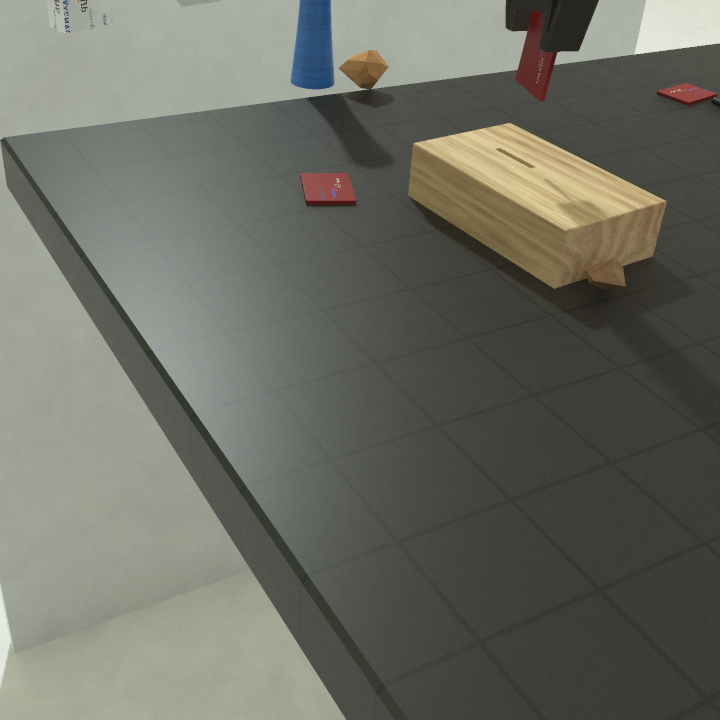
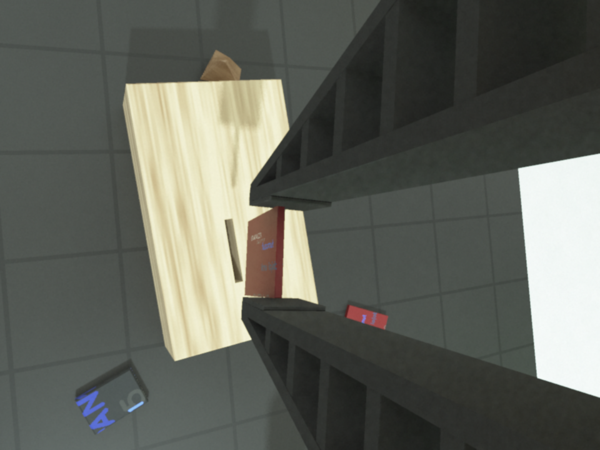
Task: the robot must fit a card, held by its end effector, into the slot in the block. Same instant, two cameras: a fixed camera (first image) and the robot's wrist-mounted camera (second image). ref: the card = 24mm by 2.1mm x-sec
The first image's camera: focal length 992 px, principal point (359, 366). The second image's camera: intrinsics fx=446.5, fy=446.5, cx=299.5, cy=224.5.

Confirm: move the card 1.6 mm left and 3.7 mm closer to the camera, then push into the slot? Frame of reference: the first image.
Not yet. Swing the card's tail end 5° left and 2° farther from the camera, pivoting on its leading end. Turn it 14° counterclockwise, as seen from its tail end. Then make that move, and slide it straight in.

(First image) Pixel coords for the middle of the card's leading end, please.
(529, 90)

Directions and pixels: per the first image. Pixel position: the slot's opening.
(514, 157)

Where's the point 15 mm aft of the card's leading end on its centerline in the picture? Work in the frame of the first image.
(537, 58)

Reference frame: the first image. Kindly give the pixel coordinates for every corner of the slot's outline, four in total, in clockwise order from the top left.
(494, 149), (499, 147), (536, 167), (530, 168)

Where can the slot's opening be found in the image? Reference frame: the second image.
(233, 250)

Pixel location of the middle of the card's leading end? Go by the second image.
(249, 258)

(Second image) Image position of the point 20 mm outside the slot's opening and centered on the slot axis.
(249, 251)

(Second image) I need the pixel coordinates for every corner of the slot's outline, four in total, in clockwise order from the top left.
(224, 219), (232, 218), (243, 281), (235, 283)

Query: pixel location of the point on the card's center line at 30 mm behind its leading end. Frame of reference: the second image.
(277, 251)

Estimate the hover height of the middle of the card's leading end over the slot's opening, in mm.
30.9 mm

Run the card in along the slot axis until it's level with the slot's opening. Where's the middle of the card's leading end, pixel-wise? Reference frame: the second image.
(225, 256)

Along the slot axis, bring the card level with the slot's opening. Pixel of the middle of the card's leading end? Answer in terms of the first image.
(518, 155)

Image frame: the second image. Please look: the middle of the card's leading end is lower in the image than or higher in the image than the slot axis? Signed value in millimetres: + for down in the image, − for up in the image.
2.3

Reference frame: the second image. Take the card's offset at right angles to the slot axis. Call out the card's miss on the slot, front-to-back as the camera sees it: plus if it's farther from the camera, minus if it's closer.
-3.3 mm
